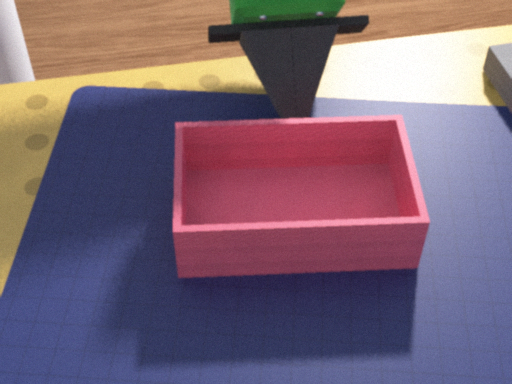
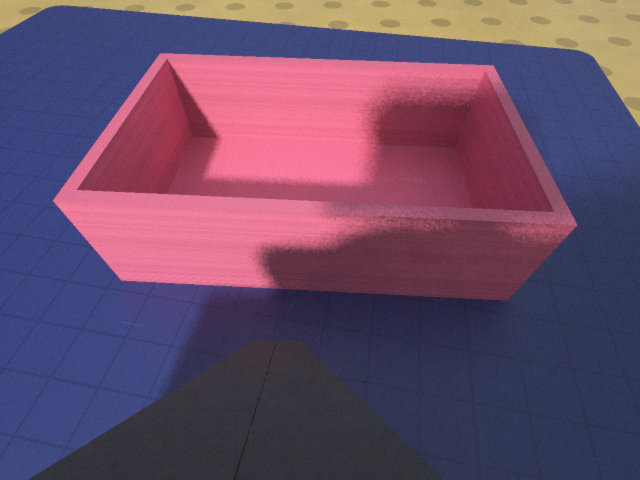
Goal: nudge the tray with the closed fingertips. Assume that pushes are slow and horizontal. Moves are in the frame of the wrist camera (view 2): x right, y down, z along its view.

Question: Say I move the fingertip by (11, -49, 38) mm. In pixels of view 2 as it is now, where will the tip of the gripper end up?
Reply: (318, 194)

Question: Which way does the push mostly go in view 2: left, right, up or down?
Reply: up

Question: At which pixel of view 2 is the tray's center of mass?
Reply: (318, 177)

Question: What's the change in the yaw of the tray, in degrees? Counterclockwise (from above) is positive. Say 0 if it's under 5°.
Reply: 0
